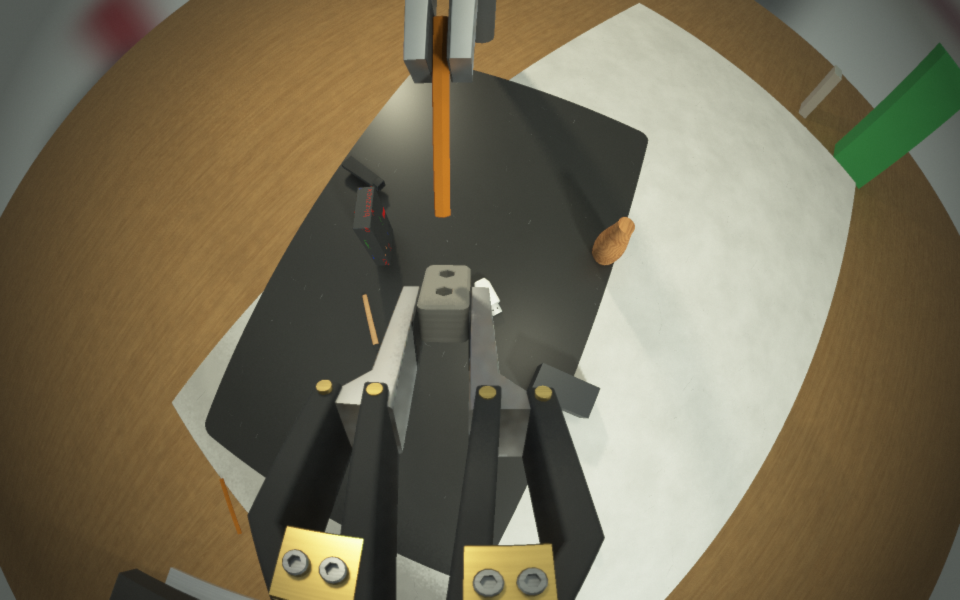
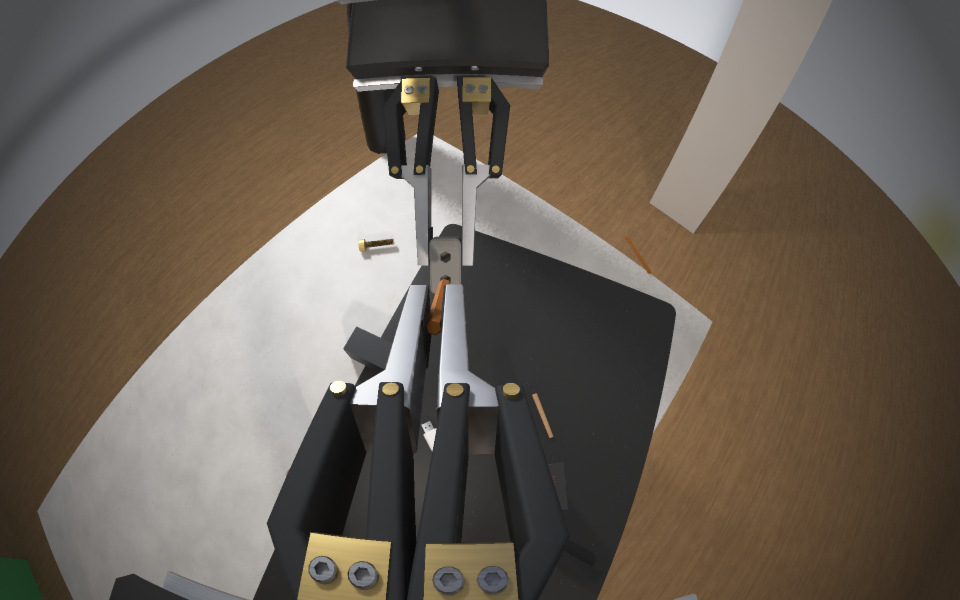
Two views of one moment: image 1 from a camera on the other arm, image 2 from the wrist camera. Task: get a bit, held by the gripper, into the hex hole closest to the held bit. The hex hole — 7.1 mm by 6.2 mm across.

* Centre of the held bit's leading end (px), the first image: (442, 215)
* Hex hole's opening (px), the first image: (446, 273)
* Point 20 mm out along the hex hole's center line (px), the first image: (445, 228)
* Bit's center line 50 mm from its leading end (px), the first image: (440, 80)
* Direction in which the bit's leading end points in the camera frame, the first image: [-0.02, 0.85, 0.52]
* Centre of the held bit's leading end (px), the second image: (444, 284)
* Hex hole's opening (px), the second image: (445, 280)
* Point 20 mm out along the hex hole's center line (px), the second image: (443, 287)
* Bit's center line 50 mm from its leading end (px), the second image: (438, 309)
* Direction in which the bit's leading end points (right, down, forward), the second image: [-0.04, -0.26, 0.97]
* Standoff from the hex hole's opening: 26.4 mm
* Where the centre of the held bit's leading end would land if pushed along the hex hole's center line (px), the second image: (447, 275)
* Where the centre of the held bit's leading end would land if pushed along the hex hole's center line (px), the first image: (444, 277)
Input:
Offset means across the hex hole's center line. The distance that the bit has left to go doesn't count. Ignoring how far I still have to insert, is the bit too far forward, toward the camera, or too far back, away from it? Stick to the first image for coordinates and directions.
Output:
It's too far forward.
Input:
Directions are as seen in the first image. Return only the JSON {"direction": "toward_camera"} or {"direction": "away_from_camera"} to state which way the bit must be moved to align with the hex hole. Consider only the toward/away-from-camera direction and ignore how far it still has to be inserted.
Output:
{"direction": "away_from_camera"}
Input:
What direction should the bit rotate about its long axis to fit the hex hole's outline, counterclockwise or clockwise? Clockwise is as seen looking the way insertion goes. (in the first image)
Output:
Clockwise
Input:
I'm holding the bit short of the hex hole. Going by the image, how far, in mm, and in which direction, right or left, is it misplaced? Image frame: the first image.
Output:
1.2 mm, left
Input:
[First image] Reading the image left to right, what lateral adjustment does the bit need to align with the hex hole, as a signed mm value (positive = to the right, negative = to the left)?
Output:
+1.2 mm
